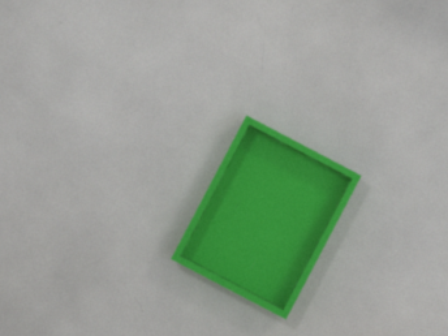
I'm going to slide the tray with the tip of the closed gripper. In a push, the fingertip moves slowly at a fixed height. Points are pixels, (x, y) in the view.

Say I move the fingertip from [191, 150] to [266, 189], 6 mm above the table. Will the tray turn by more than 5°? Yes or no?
Yes
